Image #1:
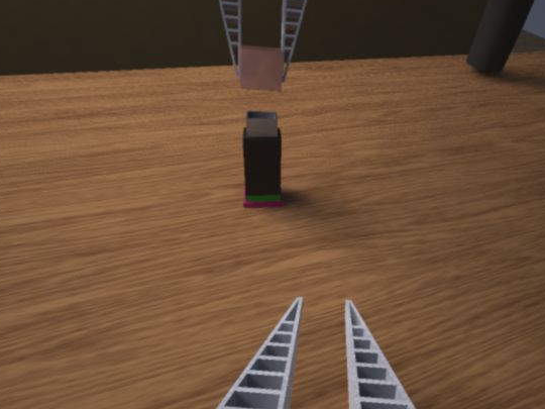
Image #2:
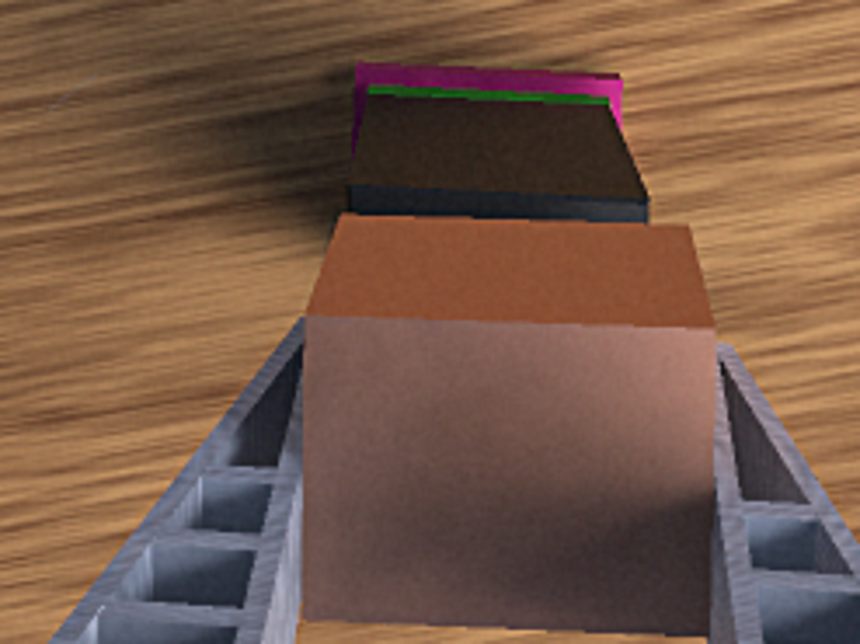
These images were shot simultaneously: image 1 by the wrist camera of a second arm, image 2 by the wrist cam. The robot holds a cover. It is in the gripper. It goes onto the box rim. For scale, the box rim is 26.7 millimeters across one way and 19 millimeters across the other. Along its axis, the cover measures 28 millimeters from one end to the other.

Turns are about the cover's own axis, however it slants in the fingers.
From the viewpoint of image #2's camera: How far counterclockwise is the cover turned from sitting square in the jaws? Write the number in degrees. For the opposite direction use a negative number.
2
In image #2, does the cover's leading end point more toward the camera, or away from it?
Away
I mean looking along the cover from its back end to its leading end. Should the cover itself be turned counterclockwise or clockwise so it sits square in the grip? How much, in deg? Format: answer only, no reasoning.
Clockwise, 2°
